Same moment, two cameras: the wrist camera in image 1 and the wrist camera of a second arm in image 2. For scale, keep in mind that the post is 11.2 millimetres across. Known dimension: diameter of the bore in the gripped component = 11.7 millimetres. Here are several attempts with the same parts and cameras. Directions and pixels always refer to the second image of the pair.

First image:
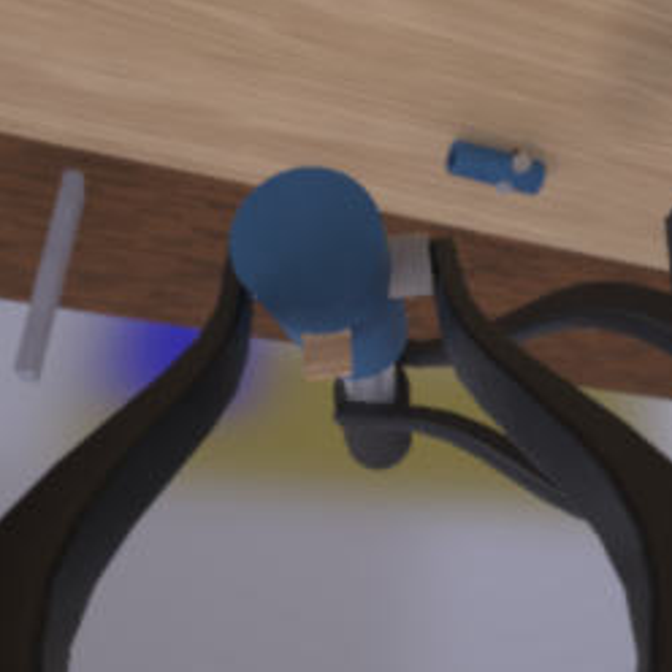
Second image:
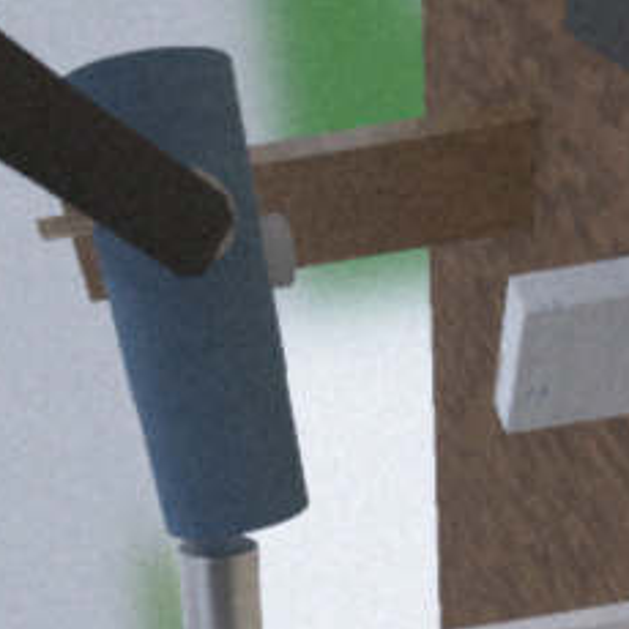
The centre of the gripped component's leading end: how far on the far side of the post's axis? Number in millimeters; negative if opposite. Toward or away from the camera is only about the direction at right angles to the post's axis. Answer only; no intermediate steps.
1.8

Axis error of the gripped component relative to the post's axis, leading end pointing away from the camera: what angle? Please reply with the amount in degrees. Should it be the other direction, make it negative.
-3
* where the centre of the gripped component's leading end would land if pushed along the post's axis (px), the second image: (239, 540)

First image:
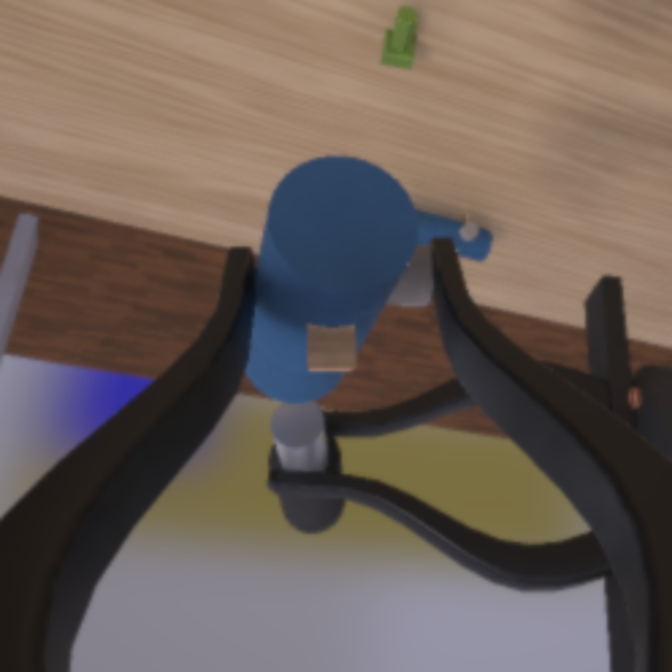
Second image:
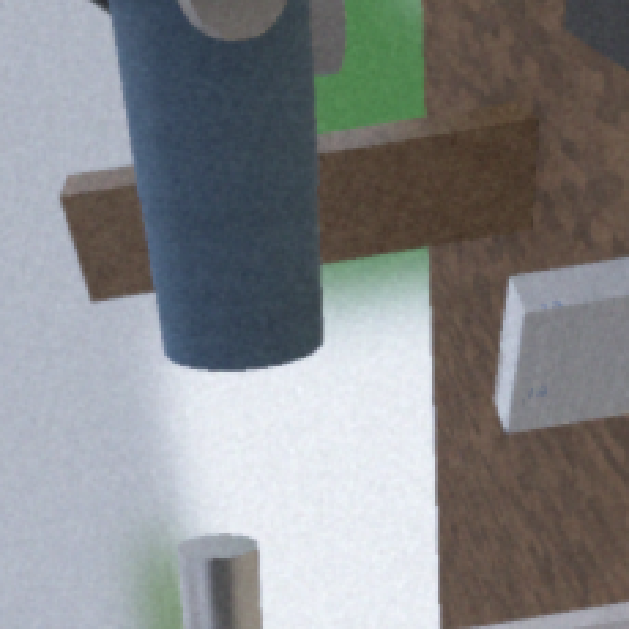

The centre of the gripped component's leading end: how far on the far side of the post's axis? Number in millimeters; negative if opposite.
-0.9

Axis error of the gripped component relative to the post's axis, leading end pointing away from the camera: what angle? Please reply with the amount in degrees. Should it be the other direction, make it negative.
11
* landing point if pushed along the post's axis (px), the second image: (254, 545)

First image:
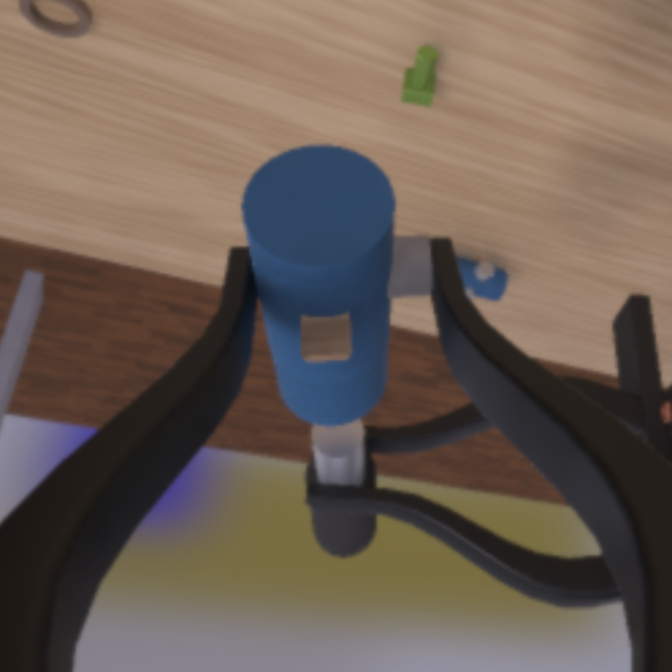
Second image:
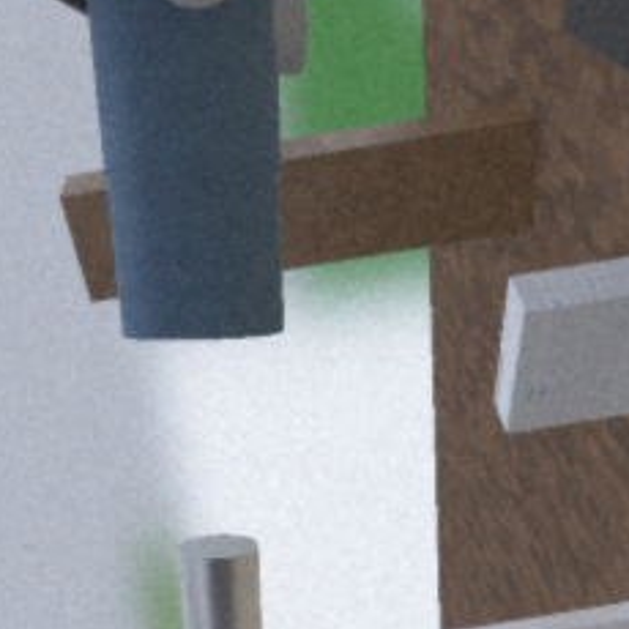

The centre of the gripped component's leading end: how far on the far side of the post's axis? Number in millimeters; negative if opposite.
0.0

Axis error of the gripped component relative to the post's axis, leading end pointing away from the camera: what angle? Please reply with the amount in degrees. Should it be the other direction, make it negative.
0
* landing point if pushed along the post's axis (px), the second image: (218, 545)

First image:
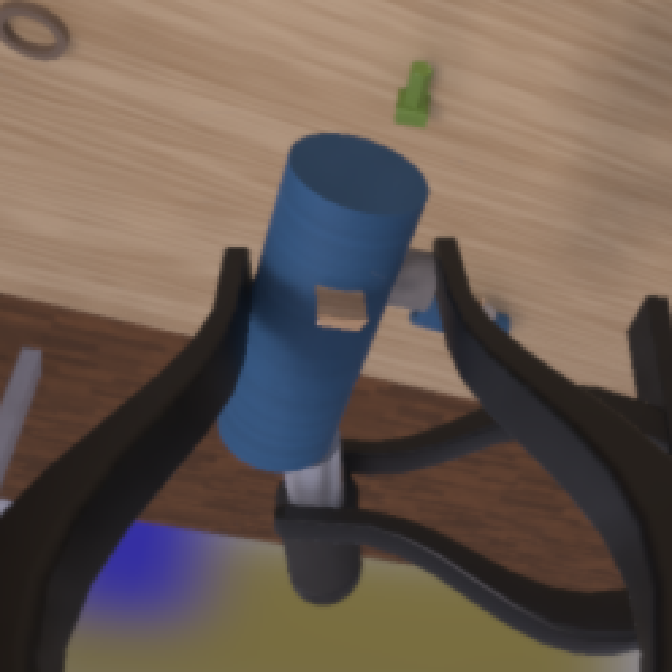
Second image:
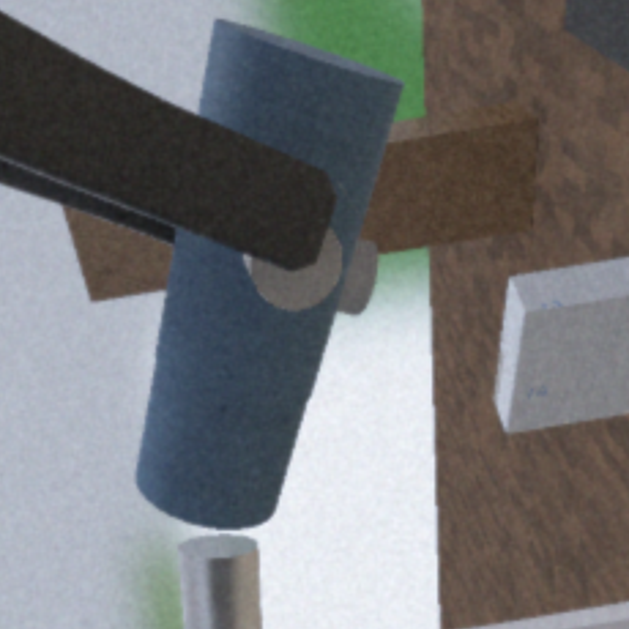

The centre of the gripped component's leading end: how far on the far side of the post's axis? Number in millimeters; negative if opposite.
5.3

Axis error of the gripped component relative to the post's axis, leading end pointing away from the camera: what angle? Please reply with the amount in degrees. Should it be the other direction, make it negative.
16
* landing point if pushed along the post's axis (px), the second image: (209, 535)

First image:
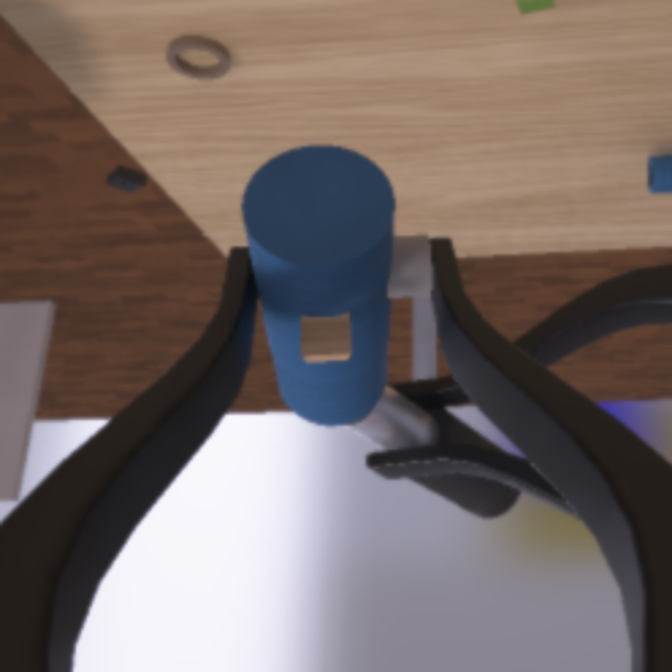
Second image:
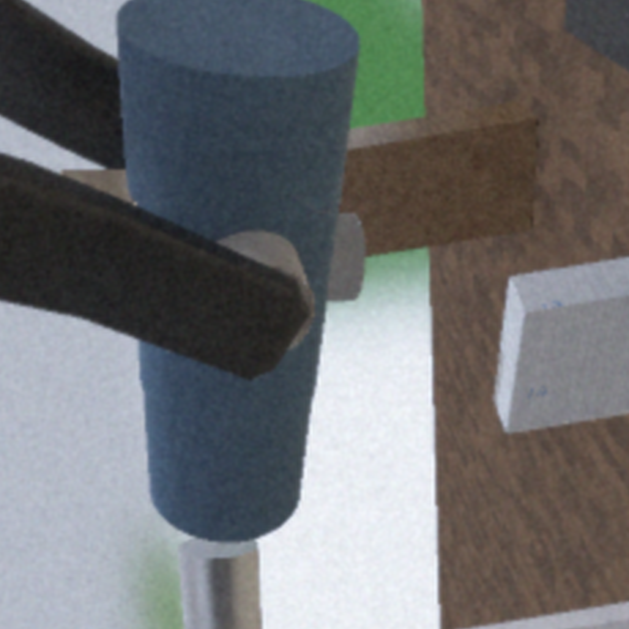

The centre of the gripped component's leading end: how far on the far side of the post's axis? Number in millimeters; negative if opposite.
-0.3

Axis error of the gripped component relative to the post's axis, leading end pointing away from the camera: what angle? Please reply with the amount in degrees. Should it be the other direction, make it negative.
30
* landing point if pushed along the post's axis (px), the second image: (229, 545)

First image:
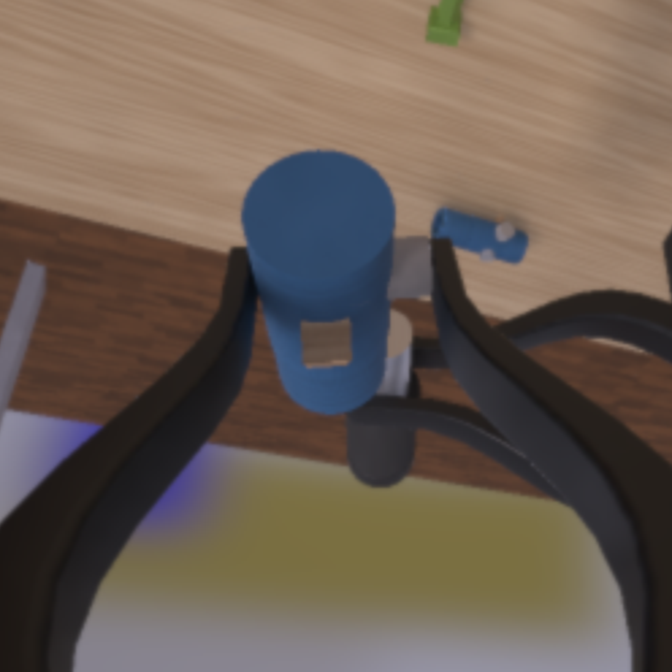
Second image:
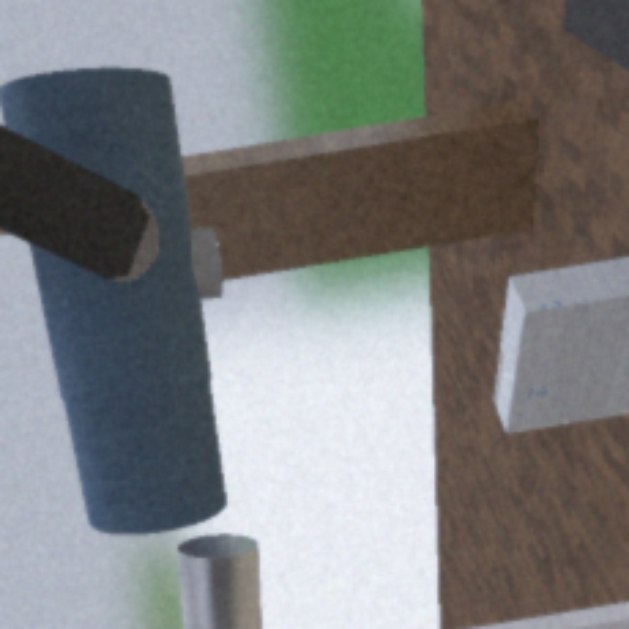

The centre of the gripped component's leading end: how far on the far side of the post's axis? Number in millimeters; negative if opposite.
9.6

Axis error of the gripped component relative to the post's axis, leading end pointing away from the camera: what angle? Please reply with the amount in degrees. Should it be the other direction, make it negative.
0
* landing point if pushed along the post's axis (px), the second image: (160, 529)
